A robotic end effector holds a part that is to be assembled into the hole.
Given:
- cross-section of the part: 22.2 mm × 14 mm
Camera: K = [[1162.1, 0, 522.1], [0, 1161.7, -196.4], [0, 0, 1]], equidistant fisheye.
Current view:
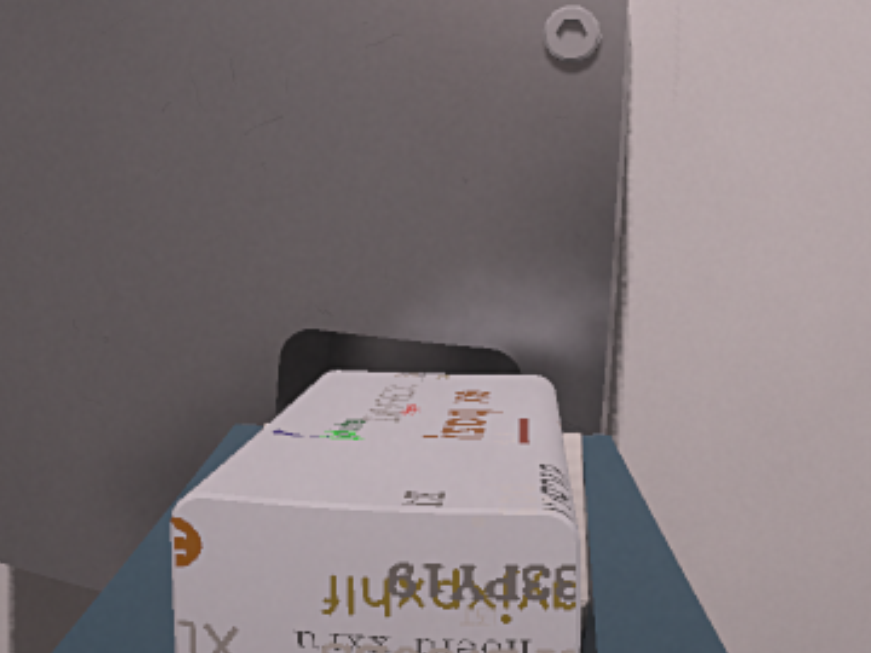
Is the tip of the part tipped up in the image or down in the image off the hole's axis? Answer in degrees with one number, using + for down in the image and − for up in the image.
0
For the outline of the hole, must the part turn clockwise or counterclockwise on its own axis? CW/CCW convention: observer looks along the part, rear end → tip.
clockwise
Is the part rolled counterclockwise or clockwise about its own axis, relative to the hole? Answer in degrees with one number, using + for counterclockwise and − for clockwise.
4
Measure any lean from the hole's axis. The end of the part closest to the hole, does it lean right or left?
It leans left.
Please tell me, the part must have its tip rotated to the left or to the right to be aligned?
To the right.
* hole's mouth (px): (395, 419)
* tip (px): (435, 444)
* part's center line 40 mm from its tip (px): (387, 579)
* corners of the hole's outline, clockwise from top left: (281, 324), (525, 351), (513, 510), (271, 479)
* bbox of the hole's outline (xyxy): [271, 324, 525, 510]
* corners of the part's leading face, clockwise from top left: (316, 368), (555, 374), (555, 515), (317, 508)
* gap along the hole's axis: 10 mm
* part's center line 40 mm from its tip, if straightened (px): (323, 570)
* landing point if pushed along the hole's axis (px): (453, 424)
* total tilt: 6 degrees
